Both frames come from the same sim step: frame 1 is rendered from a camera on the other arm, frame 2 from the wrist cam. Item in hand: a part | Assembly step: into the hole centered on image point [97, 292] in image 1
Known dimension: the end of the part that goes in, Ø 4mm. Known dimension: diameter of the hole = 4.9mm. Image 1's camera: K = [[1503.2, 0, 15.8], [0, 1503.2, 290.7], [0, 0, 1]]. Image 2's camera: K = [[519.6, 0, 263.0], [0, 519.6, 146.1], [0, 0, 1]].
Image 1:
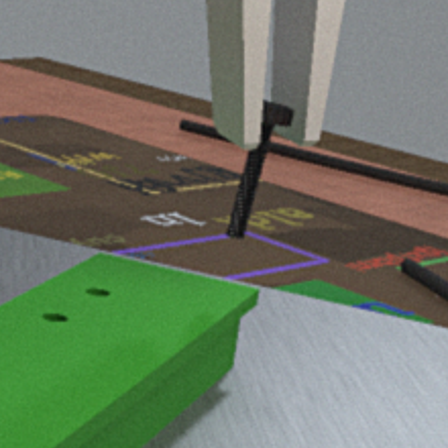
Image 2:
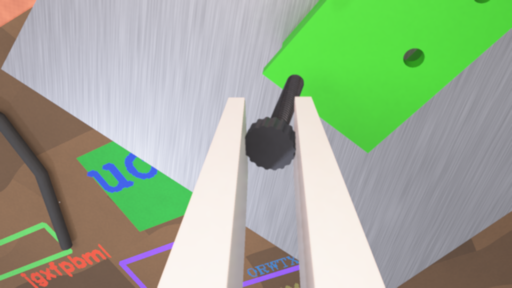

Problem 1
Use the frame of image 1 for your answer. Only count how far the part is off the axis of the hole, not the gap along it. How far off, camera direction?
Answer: 10.3 mm too far from the camera.
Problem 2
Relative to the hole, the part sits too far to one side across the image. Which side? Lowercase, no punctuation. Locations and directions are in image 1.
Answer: right
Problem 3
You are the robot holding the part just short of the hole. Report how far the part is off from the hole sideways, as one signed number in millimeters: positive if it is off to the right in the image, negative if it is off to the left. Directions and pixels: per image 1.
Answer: +24.8 mm
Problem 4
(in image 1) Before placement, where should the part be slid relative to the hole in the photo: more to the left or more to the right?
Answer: It should be slid more to the left.
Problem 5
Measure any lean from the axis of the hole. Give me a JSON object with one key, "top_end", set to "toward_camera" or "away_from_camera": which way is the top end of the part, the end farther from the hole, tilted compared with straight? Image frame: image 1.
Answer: {"top_end": "away_from_camera"}
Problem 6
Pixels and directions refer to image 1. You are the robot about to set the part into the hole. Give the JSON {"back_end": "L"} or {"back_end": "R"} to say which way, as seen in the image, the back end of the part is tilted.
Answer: {"back_end": "R"}
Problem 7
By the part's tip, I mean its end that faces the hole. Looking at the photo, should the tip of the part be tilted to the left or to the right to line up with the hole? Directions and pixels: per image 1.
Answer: To the right.
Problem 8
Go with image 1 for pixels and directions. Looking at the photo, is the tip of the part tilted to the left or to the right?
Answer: To the left.
